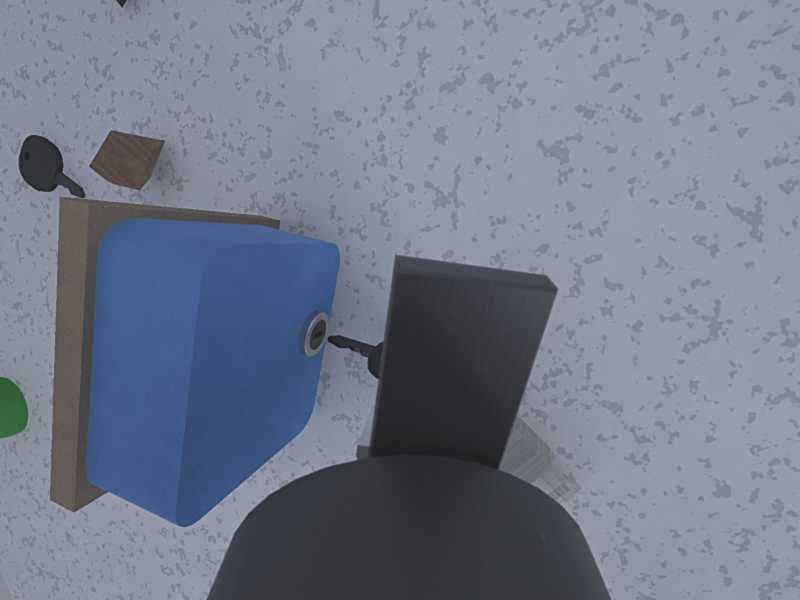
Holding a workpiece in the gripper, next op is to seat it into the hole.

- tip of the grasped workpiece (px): (328, 338)
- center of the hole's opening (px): (318, 334)
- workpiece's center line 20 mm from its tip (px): (375, 353)
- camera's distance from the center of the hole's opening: 15.7 cm
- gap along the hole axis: 3.5 mm
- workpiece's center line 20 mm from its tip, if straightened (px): (375, 353)
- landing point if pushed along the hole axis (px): (320, 336)
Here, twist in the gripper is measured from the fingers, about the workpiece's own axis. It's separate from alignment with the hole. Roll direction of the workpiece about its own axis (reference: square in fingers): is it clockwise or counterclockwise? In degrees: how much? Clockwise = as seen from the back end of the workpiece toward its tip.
Hard to tell from this view: probably between 9 degrees clockwise and 20 degrees counterclockwise. I'd look again from closer, or from another side.
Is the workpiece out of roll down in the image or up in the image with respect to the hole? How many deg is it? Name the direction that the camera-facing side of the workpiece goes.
Can't tell exactly from this view: somewhere between 4 degrees down and 33 degrees down. I'd look again from closer, or from another side.
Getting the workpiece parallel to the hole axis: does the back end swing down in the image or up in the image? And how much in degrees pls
0 degrees
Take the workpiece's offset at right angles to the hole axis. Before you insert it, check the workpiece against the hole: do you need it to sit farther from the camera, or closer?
Closer
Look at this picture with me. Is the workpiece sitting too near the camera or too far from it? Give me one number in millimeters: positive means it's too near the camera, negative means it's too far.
-2.8 mm
